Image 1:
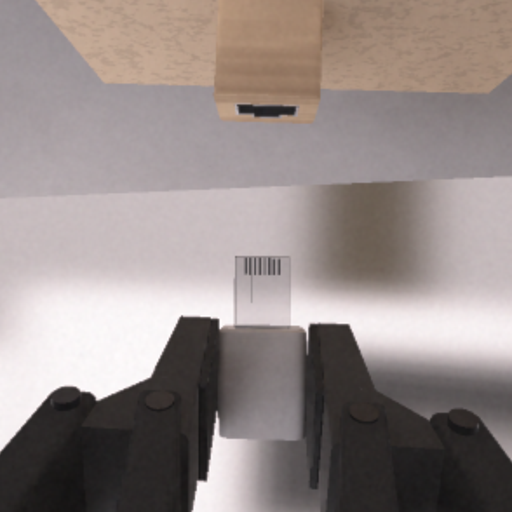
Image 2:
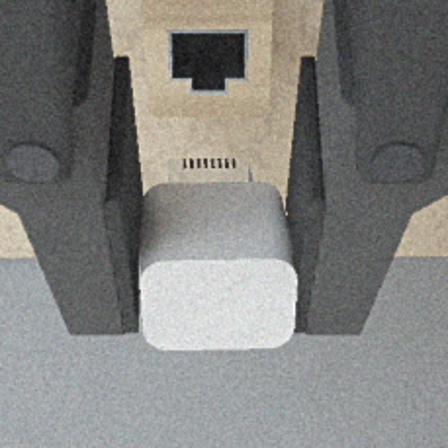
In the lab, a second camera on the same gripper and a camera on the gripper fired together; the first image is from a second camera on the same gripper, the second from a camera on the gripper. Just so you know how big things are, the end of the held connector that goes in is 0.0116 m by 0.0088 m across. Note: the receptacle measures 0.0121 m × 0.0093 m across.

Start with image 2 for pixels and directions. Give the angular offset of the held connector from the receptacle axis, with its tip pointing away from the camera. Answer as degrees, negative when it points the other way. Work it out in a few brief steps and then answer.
If it were straight, the held connector would be seen about 22° from end-on
It's seen about 22° from end-on
Its back end leans 22 - 22 = 0°
Final answer: 0
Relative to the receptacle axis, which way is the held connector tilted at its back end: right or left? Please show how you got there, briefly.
Tip at (208, 179)
30 mm back along its center line: (216, 279)
If it were straight, that would be at (207, 278)
The difference has a component of 9.4 px right
At about 8.39 px/mm, that's 9.4 / 8.39 = 1.1 mm
Its back end leans asin(1.1 / 30) = 2° that way, so its tip points left
Final answer: Right
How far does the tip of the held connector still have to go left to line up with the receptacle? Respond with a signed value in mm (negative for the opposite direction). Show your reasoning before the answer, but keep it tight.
Tip at (208, 179), receptacle at (208, 55)
Gap along the axis ≈ 30.1 mm
Pushed straight in, it lands at (209, 110)
Its miss has a component of 2.5 px right
Scale that way ≈ 5.93 px/mm
Offset = 2.5 / 5.93 = 0.4 mm
Final answer: 0.4
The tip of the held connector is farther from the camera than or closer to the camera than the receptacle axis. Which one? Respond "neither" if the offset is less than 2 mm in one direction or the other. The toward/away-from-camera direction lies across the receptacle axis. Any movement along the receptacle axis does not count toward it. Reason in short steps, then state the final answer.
Image 2: tip at (208, 179), receptacle at (208, 55)
Image 1: tip at (262, 256), receptacle at (266, 109)
Let g be the gap along the axis, d the offset away from image 2's camera, and s the offset to the right in image 2
s ≈ 0.4 mm
In image 2 it looks 16.6 mm out along the axis: 0.26 g + 0.96 d = 16.6
In image 1 it looks 31.4 mm out along the axis: 0.96 g + 0.28 d = 31.4
Solving: g = 30.0 mm, d = 9.2 mm
Final answer: Farther
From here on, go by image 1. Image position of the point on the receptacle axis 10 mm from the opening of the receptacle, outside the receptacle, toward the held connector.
(264, 156)
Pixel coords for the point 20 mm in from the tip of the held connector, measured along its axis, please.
(262, 351)
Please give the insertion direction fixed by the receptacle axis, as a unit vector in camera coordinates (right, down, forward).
[0.05, -0.99, 0.14]
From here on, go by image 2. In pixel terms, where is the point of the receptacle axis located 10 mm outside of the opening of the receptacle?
(207, 73)
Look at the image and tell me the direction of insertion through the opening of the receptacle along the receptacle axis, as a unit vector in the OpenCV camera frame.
[0.00, -0.62, 0.79]
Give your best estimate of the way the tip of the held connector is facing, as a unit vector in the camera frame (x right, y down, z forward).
[-0.04, -0.62, 0.78]
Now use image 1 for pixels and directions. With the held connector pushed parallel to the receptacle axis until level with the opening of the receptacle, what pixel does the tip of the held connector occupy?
(267, 121)
